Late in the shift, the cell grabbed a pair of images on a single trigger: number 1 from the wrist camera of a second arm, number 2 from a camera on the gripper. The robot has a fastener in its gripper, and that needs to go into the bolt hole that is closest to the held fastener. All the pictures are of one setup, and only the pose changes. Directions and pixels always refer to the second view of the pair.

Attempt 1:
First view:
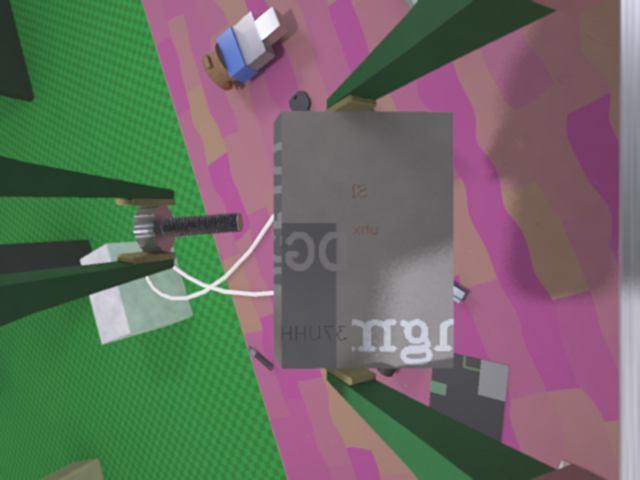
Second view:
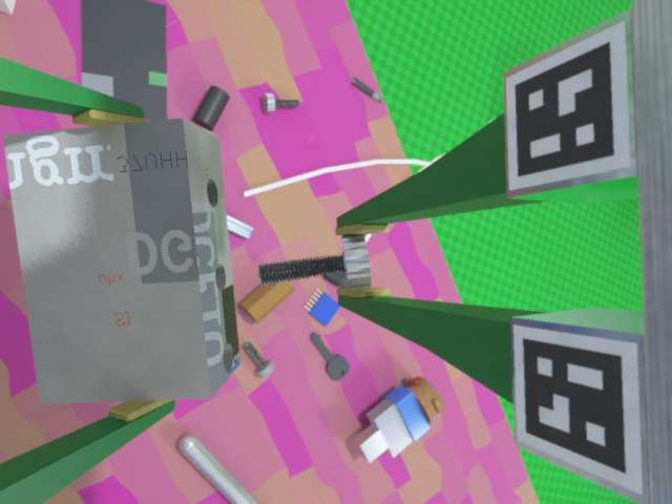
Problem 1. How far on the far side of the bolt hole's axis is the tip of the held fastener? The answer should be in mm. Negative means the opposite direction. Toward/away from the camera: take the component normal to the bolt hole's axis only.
+1.2
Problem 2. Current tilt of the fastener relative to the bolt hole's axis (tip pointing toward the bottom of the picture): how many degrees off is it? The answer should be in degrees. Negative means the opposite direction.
+5
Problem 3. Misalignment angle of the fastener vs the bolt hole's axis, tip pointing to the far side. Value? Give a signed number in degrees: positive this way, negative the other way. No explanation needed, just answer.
-5

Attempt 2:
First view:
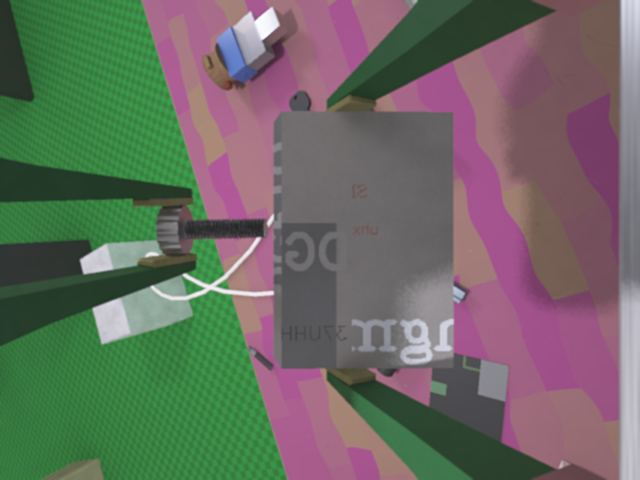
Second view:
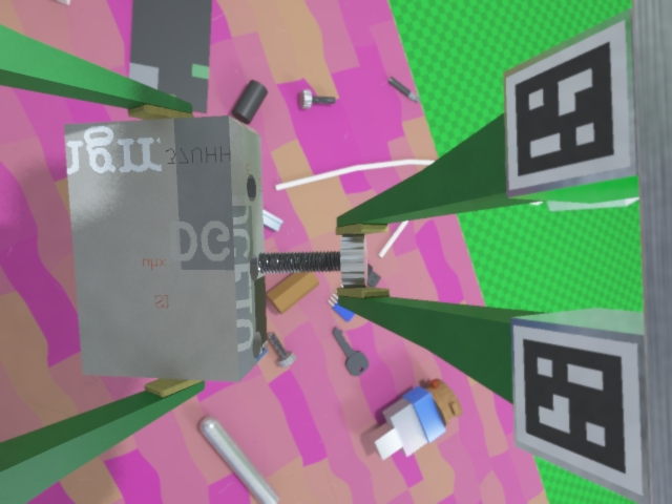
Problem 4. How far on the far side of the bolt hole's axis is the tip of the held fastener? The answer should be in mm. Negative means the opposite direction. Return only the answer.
-2.0
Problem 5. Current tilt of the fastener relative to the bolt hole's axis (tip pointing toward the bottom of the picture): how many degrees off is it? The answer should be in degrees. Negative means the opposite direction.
+1
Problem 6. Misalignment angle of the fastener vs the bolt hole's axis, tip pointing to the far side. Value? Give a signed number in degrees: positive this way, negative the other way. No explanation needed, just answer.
-1

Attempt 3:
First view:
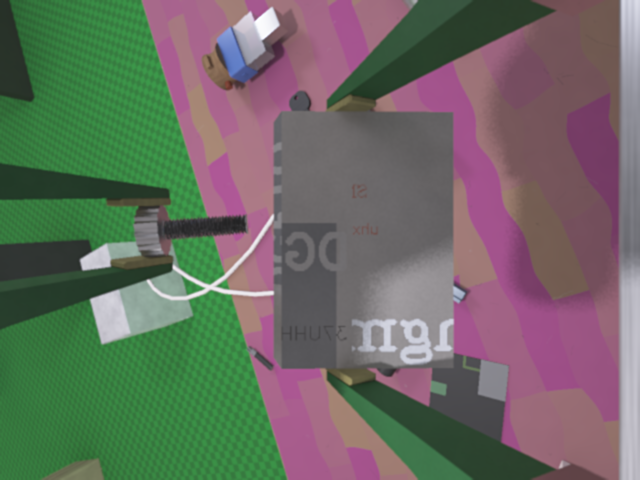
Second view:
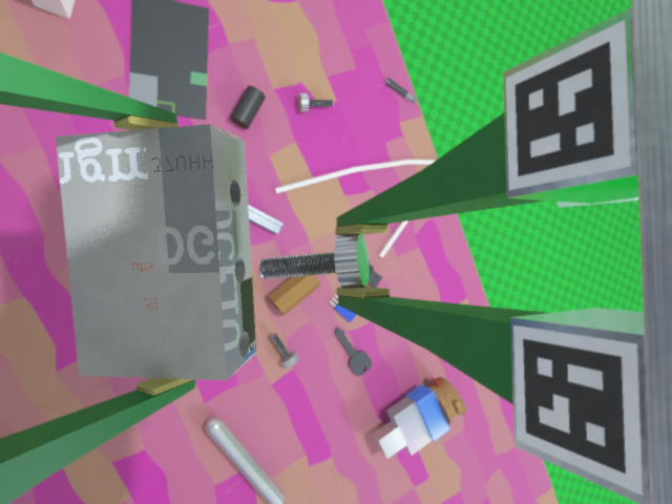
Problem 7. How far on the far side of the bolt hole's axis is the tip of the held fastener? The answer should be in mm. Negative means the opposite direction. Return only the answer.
-1.9
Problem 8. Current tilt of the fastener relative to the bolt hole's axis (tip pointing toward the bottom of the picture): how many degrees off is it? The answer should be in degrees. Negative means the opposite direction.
+4
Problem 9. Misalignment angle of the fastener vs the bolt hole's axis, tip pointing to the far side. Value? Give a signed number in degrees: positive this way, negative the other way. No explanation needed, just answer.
+6

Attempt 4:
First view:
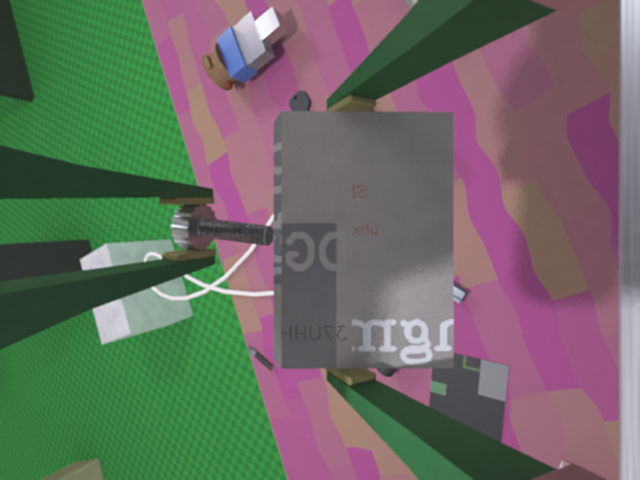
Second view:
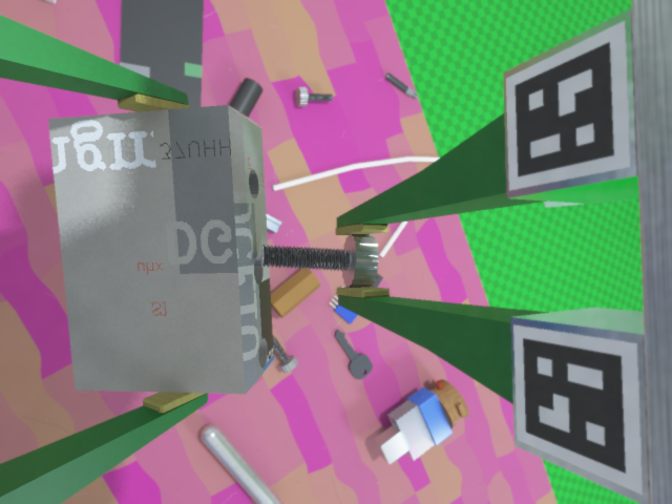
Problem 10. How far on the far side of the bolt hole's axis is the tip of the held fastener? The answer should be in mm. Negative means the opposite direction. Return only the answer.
-2.5
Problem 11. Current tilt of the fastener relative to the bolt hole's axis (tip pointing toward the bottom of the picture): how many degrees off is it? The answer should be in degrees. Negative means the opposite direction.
-4
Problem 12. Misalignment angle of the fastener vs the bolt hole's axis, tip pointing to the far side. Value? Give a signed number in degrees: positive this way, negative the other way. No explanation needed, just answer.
-22

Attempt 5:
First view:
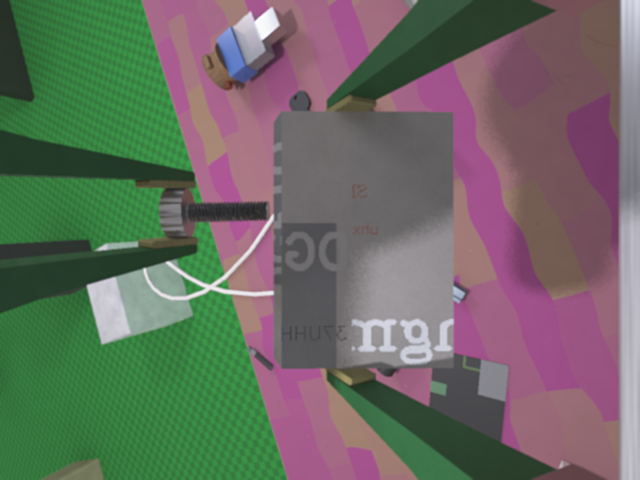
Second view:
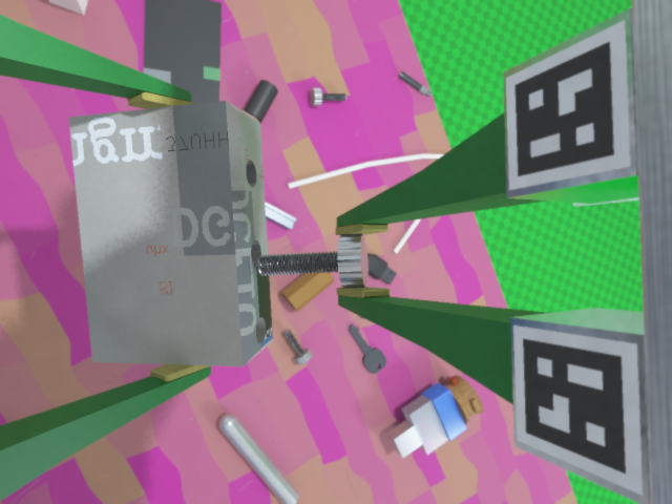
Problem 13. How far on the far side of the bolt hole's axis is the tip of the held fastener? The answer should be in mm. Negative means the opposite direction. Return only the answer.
-0.7
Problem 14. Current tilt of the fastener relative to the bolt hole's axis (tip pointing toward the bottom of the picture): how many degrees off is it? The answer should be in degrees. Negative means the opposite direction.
+1
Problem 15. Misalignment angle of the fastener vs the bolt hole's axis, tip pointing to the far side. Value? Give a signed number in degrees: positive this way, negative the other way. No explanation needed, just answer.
0

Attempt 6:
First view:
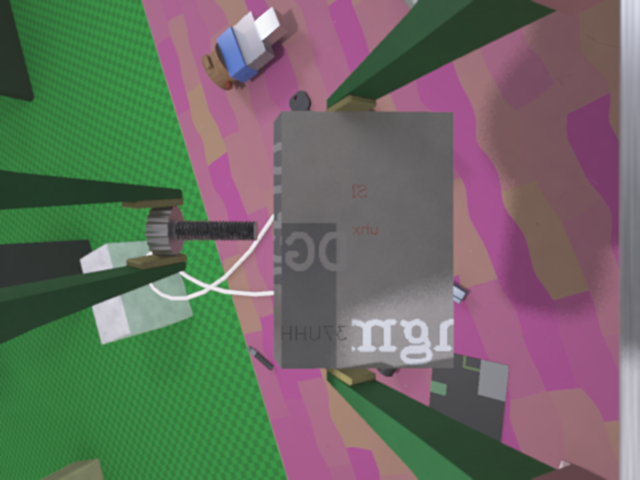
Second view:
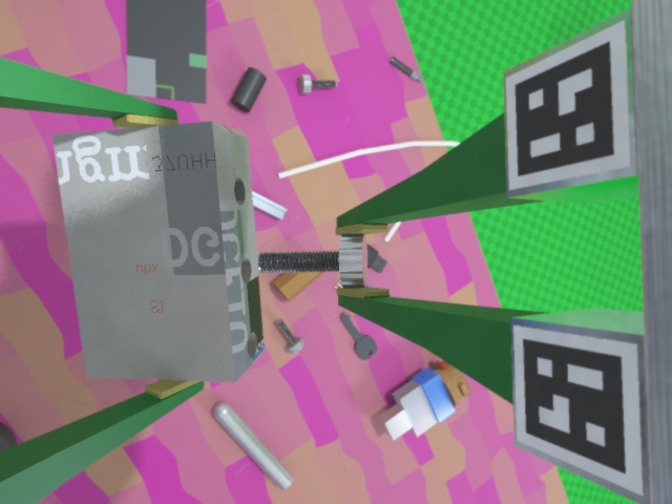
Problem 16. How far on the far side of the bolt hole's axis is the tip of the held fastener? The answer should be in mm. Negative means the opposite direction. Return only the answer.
-2.1
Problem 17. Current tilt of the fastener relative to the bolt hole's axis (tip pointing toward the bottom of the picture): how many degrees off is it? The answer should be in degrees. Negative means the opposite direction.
0
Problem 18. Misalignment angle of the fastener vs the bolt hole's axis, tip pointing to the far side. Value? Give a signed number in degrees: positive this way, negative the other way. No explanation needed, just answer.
-1
